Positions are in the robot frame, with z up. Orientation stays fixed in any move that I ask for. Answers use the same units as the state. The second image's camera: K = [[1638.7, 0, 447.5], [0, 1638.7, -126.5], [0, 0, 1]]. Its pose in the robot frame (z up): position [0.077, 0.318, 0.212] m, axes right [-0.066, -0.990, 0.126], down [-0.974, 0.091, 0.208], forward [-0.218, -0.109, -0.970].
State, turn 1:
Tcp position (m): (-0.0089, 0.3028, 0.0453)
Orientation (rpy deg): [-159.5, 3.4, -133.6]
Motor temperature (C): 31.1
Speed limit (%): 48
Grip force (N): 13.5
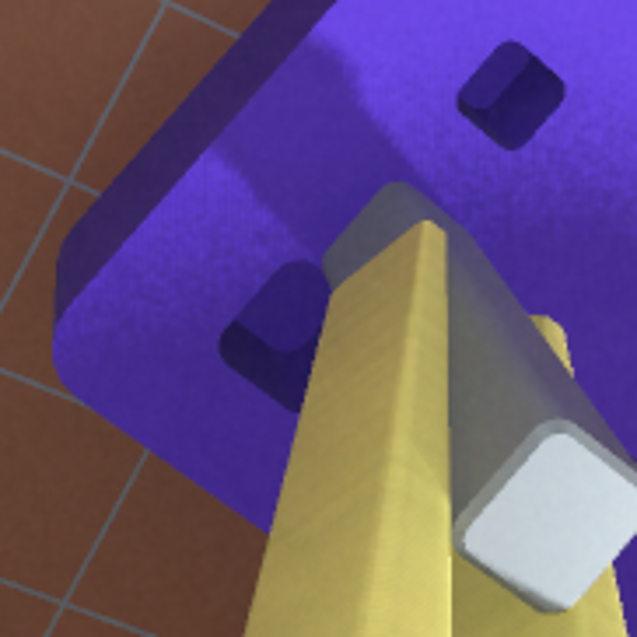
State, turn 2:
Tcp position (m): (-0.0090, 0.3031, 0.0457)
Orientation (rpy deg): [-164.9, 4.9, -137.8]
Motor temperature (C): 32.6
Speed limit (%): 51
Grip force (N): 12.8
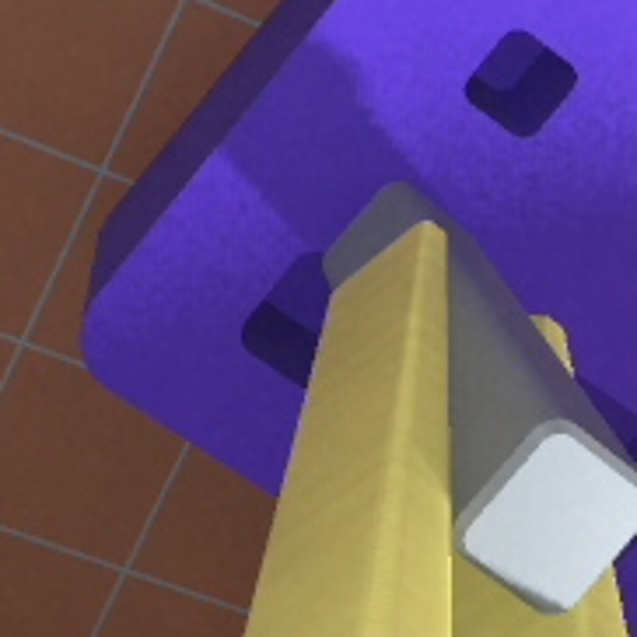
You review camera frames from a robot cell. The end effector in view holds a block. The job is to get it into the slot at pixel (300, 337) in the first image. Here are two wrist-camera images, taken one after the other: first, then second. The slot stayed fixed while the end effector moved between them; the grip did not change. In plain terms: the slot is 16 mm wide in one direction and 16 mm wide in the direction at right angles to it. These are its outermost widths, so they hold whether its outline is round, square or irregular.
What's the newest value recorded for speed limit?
51%
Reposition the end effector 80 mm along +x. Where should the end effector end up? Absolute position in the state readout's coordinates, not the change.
(0.0710, 0.3031, 0.0457)
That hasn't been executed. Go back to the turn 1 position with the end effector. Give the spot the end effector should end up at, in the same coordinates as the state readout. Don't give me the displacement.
(-0.0089, 0.3028, 0.0453)
